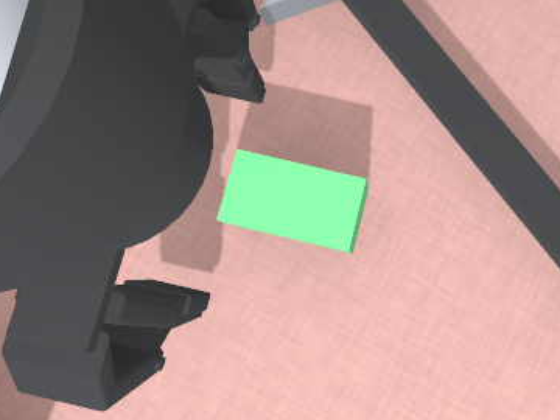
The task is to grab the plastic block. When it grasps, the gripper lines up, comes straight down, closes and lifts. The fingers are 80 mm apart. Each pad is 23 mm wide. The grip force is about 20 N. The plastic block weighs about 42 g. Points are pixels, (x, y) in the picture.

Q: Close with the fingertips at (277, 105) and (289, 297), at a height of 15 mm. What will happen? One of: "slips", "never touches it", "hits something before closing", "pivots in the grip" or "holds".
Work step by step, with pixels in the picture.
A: Way in: clear.
The fingers overlap it by 15 mm from their tips.
Width at the pads: 37 mm
Once gripped, the pads press on it head-on.
Weight: about 42 g
Center of mass: (297, 203), 6 mm horizontally from the middle of where it's gripped
The pads can hold that.
Answer: holds
